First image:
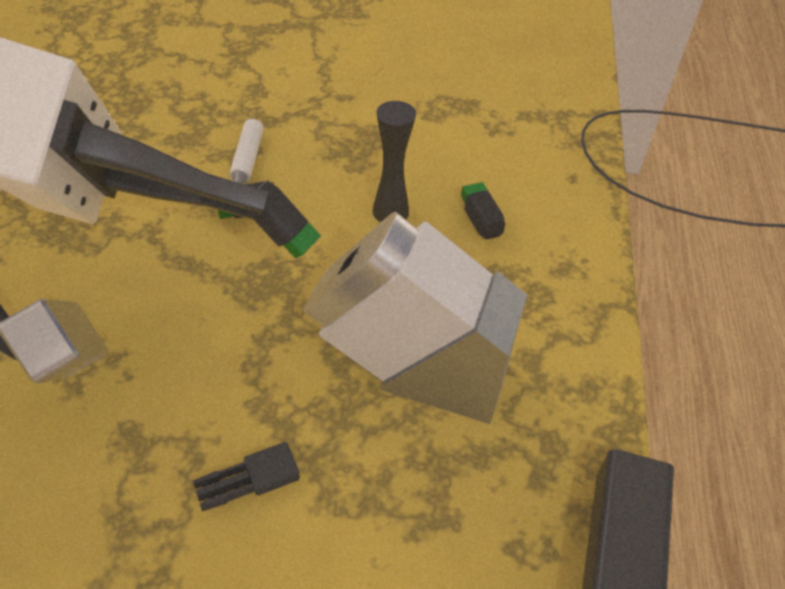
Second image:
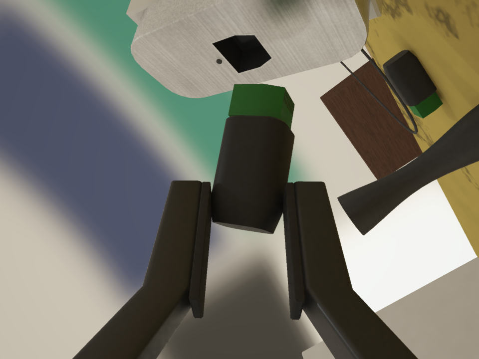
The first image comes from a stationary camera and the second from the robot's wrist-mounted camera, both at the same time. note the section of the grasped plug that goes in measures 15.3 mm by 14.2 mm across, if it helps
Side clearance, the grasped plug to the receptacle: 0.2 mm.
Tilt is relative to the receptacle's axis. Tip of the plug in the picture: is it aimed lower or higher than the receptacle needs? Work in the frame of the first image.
lower
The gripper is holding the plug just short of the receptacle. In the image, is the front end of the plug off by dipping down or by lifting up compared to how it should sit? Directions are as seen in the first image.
down
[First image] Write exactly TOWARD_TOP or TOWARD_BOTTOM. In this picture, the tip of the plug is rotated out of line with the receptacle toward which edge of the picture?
TOWARD_BOTTOM
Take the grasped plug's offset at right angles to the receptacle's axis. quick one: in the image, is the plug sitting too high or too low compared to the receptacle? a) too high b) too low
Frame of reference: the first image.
b
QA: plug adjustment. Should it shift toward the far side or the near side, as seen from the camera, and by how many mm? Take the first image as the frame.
Near side, 8.9 mm
